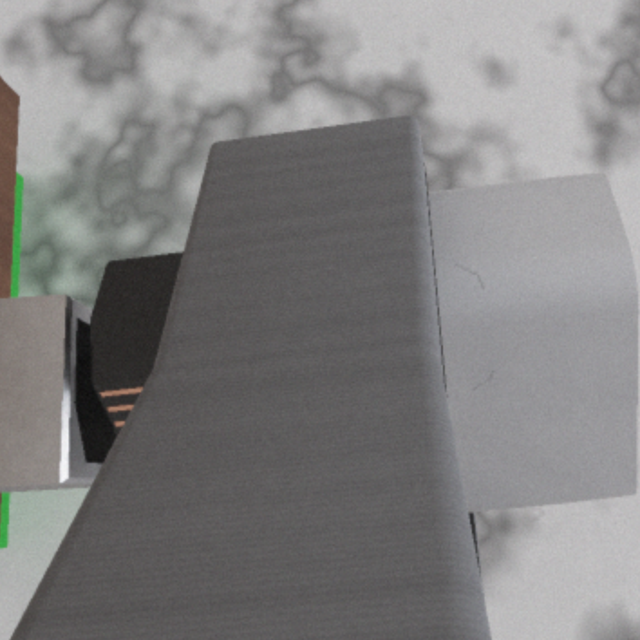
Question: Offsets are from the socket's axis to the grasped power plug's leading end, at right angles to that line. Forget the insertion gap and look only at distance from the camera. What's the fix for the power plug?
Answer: Move it away from the camera.

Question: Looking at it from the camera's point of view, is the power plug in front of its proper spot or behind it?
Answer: front

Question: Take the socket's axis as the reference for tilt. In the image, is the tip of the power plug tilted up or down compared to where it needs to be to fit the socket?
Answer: down

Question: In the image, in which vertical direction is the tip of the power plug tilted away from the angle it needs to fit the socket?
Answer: Down

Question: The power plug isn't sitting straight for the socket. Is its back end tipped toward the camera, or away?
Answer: Toward

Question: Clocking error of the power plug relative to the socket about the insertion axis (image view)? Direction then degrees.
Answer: CW 36 deg

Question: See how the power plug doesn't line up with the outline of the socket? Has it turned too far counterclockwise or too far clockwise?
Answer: clockwise
